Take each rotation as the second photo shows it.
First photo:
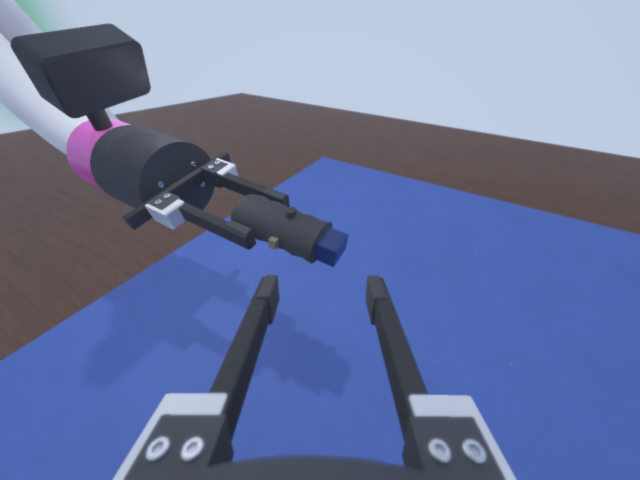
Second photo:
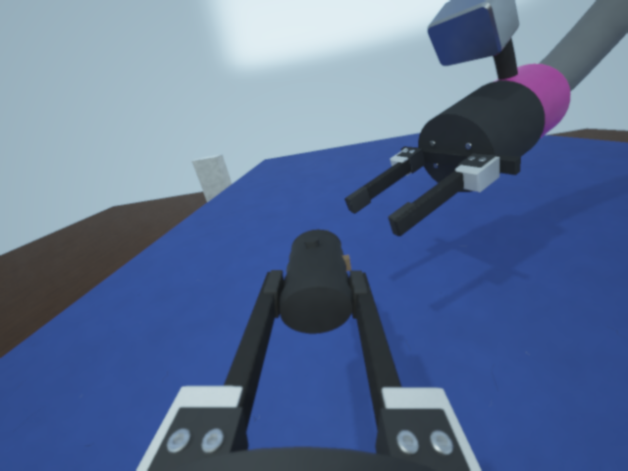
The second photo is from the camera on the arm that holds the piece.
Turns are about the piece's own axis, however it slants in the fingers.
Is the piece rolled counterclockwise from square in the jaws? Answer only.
Yes
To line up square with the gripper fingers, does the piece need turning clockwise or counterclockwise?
Clockwise
